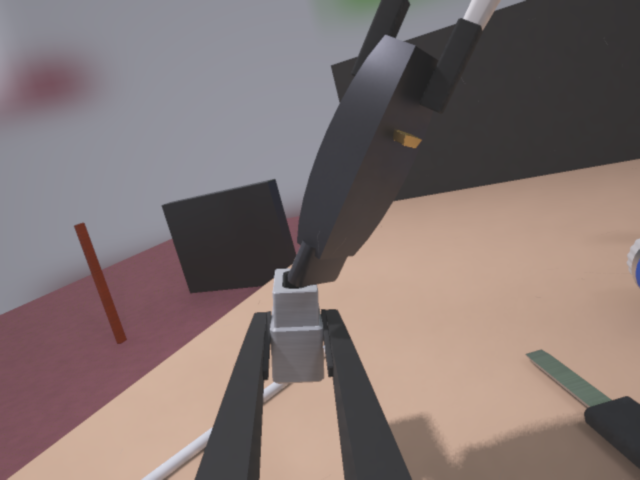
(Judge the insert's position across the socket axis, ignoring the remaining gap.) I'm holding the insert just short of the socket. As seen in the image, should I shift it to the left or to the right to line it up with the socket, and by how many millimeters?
To the left, 6.8 mm
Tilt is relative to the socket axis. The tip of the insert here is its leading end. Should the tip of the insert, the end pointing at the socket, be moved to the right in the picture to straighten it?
Yes
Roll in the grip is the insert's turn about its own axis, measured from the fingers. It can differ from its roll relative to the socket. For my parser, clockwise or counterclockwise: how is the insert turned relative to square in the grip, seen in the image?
clockwise
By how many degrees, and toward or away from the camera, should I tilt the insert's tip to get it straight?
11.4 degrees, toward the camera.
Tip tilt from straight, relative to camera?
11.4° away from the camera.
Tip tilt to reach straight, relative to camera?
11.4° toward the camera.
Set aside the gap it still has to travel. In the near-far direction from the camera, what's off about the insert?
It's too near the camera.
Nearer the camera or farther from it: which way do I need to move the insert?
Farther from it.
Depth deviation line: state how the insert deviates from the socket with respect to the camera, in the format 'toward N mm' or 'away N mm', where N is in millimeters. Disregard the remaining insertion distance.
toward 19.6 mm
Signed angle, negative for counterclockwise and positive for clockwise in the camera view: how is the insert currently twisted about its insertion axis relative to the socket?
42.4°
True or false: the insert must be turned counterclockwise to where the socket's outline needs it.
True
